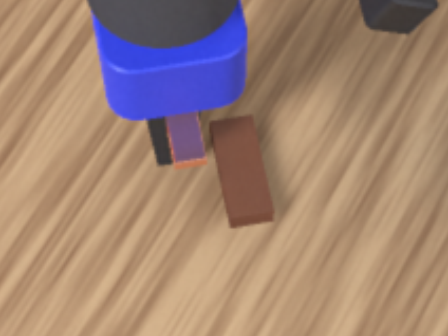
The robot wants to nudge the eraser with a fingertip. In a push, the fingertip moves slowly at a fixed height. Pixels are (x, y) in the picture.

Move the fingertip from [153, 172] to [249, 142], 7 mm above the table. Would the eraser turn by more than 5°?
Yes
